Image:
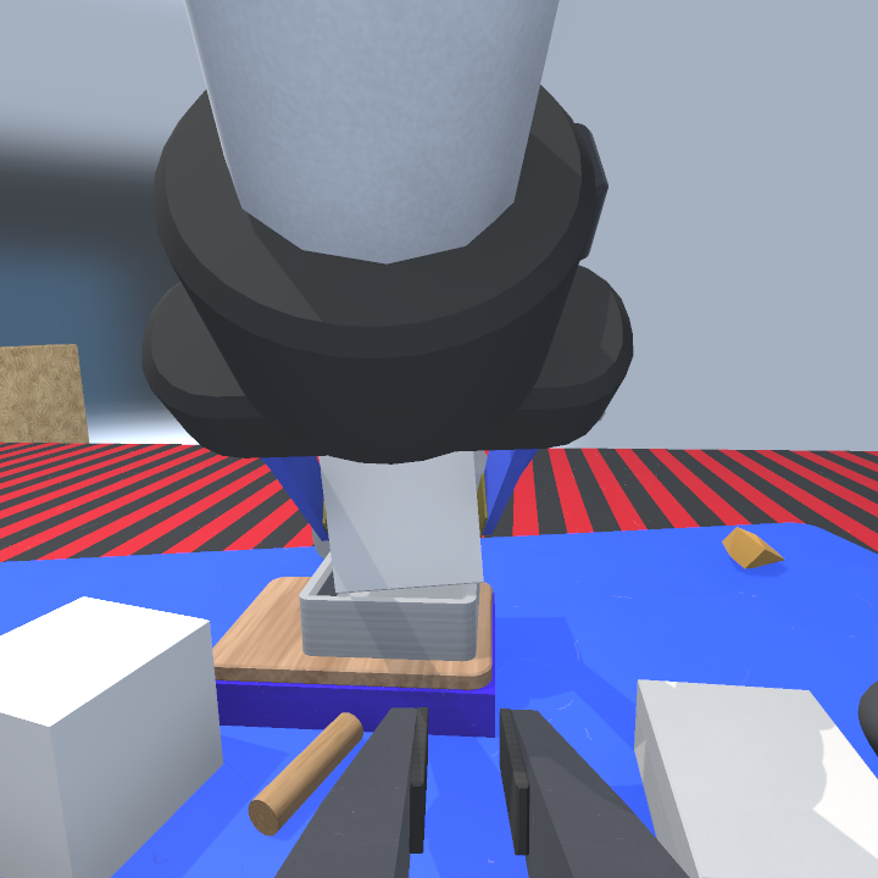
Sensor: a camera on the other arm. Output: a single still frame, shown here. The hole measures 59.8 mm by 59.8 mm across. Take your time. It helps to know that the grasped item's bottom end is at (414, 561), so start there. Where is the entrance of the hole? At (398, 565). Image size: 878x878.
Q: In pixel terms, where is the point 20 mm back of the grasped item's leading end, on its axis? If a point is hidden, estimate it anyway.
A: (409, 518)
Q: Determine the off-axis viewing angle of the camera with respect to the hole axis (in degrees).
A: 67
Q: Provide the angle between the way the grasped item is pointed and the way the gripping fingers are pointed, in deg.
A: 56
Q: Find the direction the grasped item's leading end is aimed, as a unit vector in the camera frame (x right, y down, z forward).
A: [0.09, 0.98, 0.16]
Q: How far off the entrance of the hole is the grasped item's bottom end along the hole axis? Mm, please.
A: 3 mm
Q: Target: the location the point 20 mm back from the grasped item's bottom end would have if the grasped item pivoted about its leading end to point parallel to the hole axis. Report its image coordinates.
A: (412, 518)
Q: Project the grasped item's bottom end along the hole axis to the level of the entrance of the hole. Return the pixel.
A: (414, 567)
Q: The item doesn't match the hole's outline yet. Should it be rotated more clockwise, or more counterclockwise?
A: It should be rotated more clockwise.
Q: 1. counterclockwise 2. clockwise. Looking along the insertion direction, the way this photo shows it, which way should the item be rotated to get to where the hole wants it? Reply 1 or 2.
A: 2
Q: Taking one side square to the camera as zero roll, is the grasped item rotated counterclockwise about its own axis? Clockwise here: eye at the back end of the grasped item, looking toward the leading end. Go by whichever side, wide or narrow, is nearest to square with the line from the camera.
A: no
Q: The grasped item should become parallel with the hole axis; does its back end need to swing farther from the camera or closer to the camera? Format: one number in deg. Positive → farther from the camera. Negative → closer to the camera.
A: -2
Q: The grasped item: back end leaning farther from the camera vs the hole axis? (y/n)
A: yes
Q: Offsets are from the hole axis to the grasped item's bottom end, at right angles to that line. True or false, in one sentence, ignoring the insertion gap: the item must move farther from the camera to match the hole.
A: True, it must move farther from the camera.
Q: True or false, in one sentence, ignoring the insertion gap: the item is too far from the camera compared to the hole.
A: False, it is not too far from the camera.
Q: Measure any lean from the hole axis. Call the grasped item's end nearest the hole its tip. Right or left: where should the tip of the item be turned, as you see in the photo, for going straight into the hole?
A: left
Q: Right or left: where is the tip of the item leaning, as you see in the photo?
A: right
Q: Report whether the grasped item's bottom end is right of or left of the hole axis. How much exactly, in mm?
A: 7 mm right
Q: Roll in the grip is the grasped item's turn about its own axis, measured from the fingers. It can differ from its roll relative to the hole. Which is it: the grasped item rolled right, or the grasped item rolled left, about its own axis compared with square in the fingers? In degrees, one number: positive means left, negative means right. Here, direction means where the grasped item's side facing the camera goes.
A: 4
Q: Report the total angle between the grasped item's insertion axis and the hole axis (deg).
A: 4
